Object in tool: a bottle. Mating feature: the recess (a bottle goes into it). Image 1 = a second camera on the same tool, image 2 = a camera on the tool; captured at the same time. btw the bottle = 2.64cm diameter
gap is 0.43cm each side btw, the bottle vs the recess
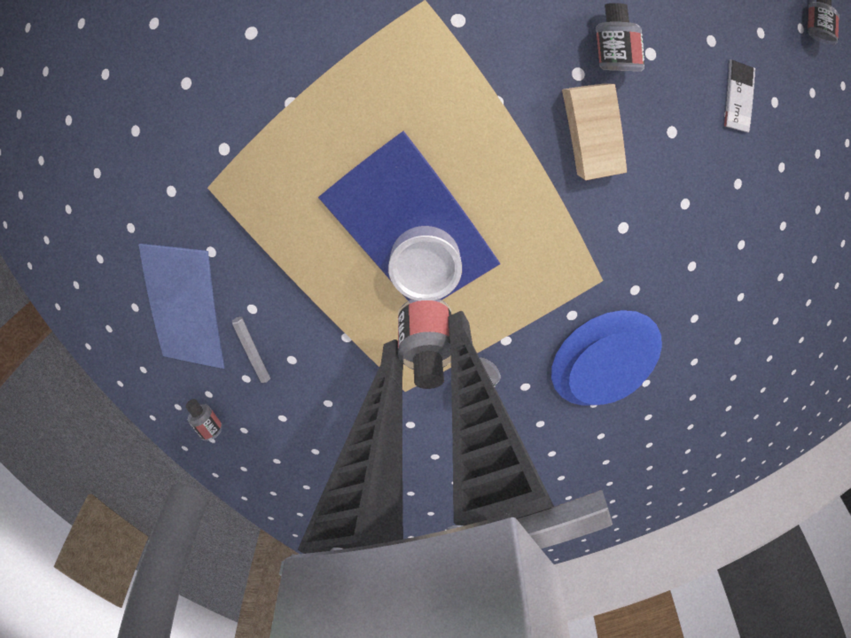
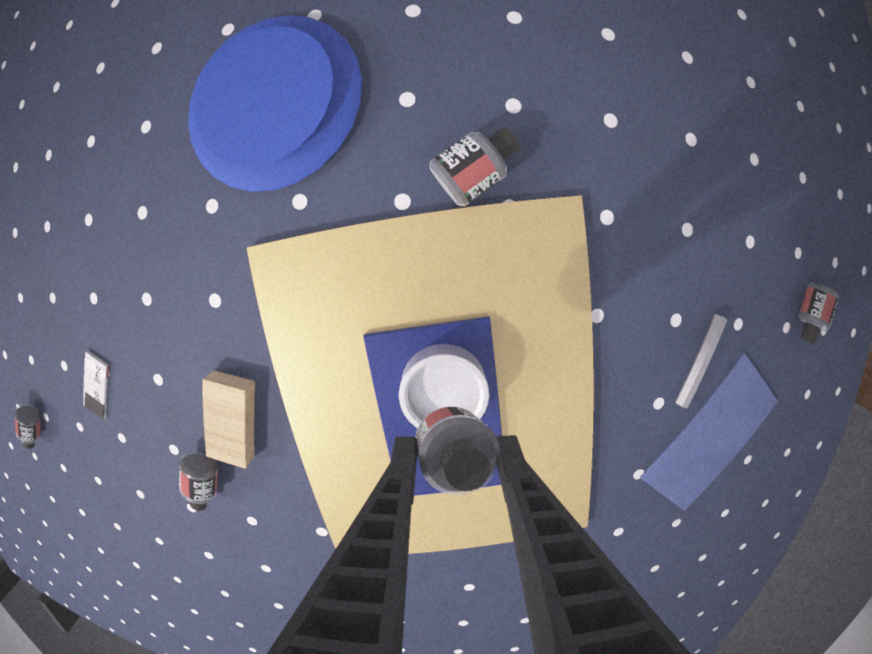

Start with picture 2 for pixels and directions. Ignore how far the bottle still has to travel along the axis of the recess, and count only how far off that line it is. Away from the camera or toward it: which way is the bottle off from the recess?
toward
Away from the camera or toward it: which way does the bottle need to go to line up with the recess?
away
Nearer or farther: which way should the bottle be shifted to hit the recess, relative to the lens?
Farther
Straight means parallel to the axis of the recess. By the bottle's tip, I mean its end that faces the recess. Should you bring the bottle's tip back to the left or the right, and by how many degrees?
The right, 6.5°
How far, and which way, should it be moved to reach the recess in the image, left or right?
1.4 mm left
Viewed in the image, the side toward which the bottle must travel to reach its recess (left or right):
Left
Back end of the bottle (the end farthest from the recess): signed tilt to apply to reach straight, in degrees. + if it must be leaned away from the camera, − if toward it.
17.3°
